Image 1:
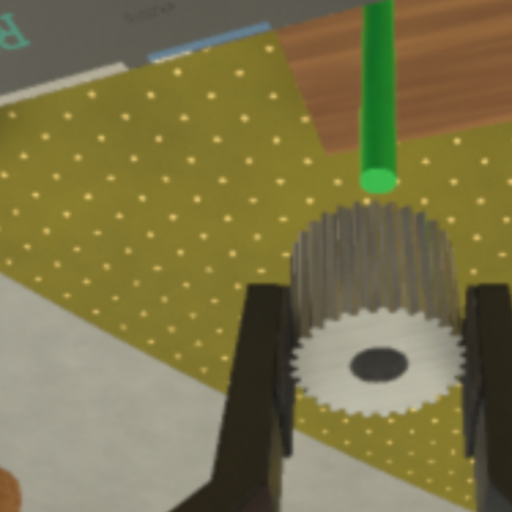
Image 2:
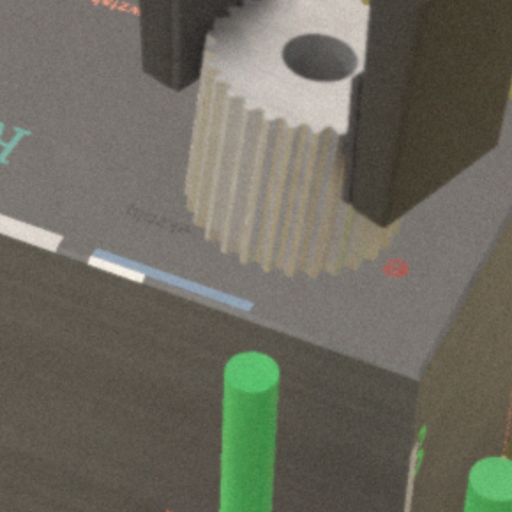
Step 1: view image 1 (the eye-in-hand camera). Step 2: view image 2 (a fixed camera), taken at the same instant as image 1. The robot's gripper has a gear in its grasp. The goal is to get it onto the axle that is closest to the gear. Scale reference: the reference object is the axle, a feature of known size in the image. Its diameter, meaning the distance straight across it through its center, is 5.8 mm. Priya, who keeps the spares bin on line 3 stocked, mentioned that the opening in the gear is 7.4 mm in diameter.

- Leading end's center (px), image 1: x=371, y=258
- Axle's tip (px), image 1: x=378, y=181
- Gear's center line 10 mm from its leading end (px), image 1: x=375, y=313
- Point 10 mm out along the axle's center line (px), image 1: x=378, y=230
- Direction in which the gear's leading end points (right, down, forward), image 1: [-0.05, -0.55, 0.83]
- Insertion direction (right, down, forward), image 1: [0.00, -0.62, 0.78]
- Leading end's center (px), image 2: x=293, y=201
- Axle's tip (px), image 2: x=251, y=372
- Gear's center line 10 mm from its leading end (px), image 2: x=306, y=126
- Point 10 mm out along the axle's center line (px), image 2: x=254, y=307
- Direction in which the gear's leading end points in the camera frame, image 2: [-0.07, 0.71, 0.70]
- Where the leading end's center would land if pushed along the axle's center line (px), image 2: x=285, y=338
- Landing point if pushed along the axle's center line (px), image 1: x=372, y=153

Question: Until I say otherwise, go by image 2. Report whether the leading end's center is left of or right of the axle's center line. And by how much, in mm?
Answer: 3 mm right

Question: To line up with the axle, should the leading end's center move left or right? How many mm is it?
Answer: 3 mm left

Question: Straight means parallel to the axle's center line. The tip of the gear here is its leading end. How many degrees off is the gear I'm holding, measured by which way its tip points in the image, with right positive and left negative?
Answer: -5.4°

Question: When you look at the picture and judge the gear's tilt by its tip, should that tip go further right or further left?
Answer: The tip should go further right.

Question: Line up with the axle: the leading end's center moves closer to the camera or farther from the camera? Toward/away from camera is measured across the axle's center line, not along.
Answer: Closer

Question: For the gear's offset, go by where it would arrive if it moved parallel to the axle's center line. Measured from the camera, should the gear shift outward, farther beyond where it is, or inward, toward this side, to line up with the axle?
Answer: Inward

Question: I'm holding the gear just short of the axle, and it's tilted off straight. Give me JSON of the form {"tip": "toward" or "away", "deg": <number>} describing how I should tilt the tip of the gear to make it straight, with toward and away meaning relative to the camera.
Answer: {"tip": "away", "deg": 1.6}

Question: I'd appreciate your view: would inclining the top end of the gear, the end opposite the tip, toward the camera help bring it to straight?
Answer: Yes
